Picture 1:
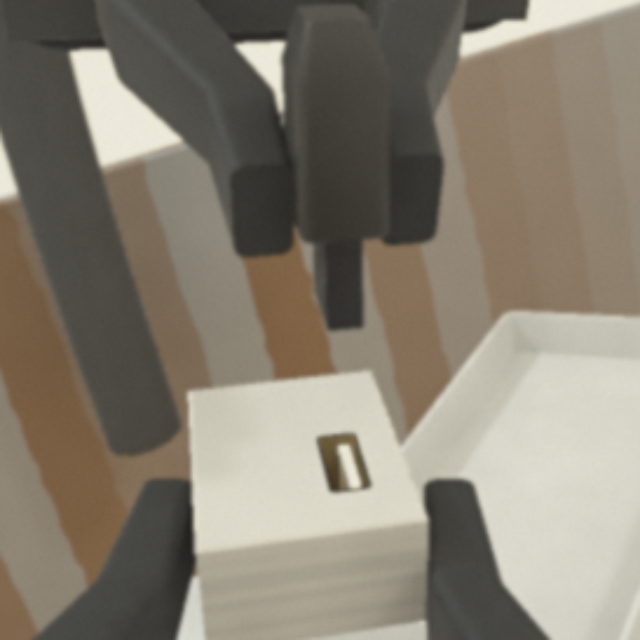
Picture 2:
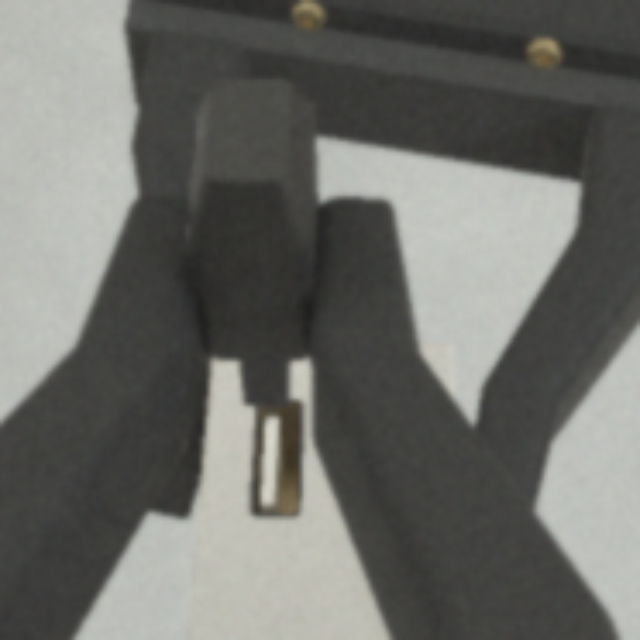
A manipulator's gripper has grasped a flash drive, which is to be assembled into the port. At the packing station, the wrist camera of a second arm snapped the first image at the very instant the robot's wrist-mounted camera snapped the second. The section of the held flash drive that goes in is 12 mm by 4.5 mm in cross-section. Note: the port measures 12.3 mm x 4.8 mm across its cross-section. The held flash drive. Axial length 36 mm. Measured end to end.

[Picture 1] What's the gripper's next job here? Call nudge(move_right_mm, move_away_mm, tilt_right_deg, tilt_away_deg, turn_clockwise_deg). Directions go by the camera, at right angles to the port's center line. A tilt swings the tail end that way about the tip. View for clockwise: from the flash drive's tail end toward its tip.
nudge(0.0, 0.1, 0, 0, 0)
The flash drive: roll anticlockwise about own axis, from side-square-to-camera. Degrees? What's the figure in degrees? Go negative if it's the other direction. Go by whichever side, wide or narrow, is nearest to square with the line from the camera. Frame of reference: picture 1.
9
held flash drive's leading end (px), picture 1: [338, 309]
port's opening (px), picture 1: [343, 461]
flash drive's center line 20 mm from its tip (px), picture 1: [334, 154]
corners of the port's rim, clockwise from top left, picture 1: [318, 437], [352, 433], [369, 487], [332, 492]
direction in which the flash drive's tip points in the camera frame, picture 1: [0.00, 0.93, 0.38]
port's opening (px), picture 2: [277, 456]
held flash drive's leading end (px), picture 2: [269, 350]
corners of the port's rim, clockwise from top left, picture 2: [259, 402], [301, 403], [297, 514], [252, 513]
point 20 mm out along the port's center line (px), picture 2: [270, 364]
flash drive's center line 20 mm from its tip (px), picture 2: [259, 238]
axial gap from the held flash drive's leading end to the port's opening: 22.6 mm
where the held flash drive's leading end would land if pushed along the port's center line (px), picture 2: [278, 455]
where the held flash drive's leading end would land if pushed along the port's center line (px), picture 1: [342, 462]
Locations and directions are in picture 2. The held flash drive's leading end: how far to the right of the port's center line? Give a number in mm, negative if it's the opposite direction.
0.1
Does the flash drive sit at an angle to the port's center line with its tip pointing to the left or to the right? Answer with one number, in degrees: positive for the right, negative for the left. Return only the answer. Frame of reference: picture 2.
0
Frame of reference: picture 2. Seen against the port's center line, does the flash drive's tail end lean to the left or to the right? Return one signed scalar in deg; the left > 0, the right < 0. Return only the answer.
0
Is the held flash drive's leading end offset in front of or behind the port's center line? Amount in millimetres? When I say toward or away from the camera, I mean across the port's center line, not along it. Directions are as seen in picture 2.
0.1 mm behind
